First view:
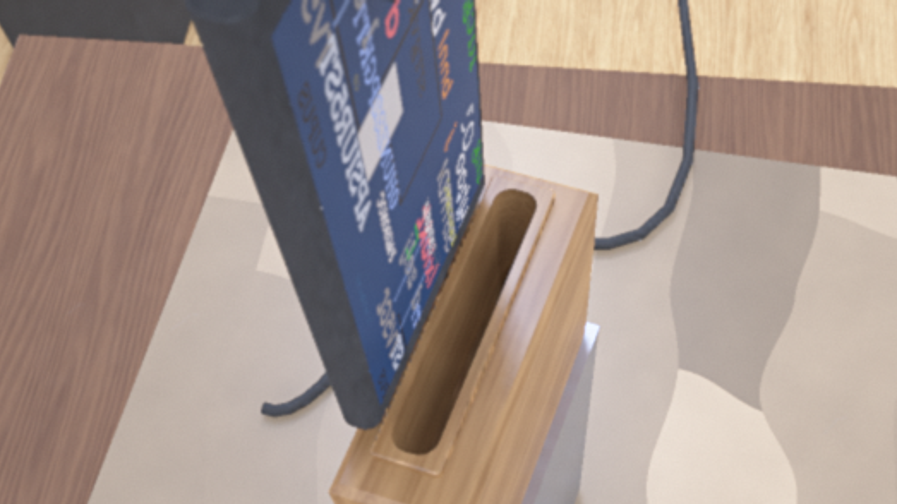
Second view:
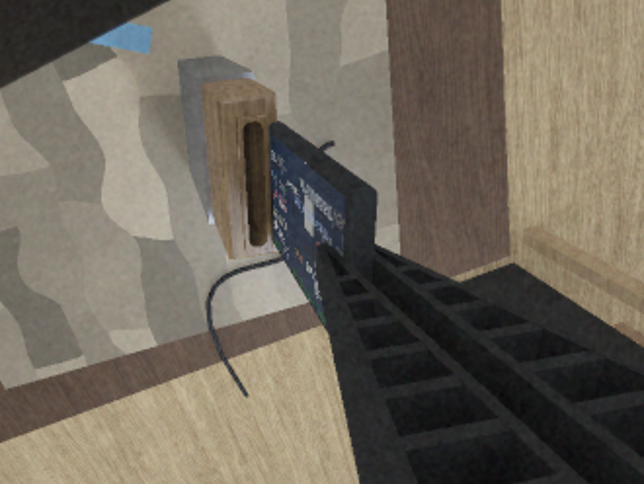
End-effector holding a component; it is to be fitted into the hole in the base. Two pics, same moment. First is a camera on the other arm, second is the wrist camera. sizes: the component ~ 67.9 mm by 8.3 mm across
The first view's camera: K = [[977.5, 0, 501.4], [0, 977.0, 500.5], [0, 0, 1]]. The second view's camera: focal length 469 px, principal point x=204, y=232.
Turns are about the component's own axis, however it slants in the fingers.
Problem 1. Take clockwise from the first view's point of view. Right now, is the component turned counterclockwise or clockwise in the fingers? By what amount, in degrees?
0 degrees
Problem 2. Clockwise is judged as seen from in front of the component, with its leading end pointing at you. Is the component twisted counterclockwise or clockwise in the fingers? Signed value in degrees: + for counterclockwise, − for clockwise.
0
